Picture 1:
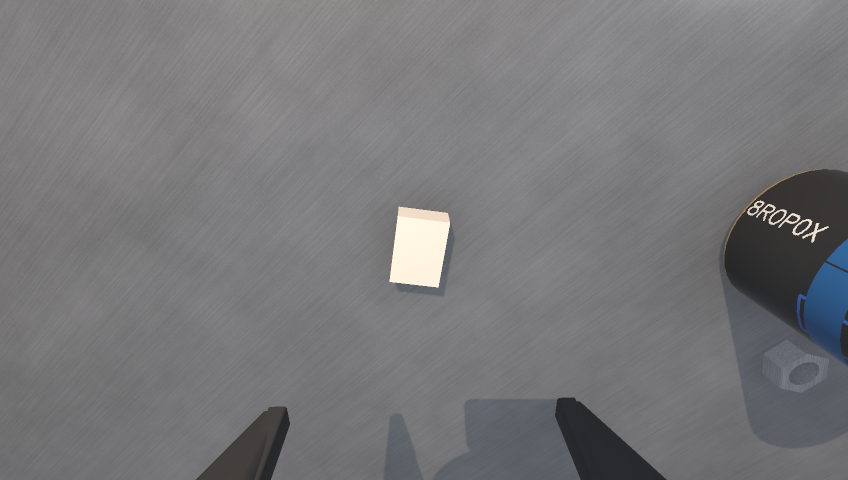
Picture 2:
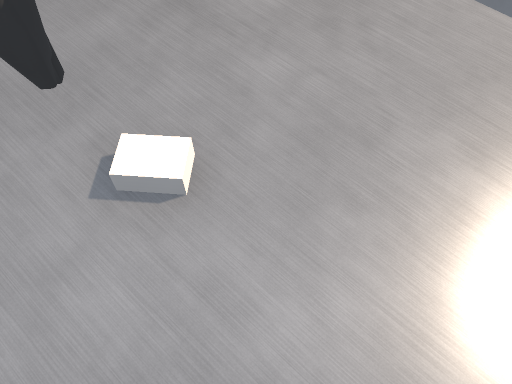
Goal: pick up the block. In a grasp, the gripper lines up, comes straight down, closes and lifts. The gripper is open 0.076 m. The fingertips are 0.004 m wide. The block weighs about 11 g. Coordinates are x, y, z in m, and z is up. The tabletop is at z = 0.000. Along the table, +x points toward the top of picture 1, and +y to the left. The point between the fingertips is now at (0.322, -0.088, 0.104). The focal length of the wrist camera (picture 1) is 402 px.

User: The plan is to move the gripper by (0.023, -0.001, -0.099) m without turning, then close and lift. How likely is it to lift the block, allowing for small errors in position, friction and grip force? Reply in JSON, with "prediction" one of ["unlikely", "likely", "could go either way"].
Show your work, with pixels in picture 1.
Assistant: Open fingertips: (342, 217) and (497, 213)
Their height above the table: 0.005 m
Way in: clear.
The fingers overlap it by 0.009 m from their tips.
Width at the pads: 0.024 m
Once gripped, the pads press on it head-on.
Weight: about 11 g
Center of mass: (418, 247), 0.017 m horizontally from the middle of where it's gripped
The pads can hold that.
Answer: {"prediction": "likely"}
